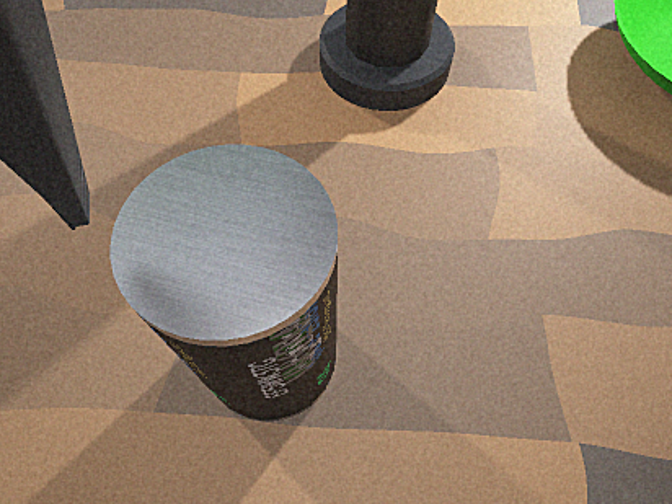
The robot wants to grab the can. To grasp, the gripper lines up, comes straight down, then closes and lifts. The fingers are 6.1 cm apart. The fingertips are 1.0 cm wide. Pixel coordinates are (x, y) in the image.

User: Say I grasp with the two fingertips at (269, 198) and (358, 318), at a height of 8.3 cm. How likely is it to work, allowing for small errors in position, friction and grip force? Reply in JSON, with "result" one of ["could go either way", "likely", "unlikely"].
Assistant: {"result": "could go either way"}
